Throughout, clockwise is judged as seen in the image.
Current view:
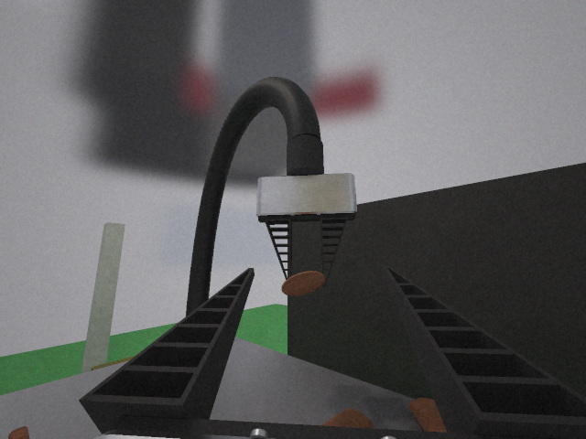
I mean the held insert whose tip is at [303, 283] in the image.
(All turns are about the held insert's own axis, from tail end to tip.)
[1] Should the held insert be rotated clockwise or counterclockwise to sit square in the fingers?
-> clockwise
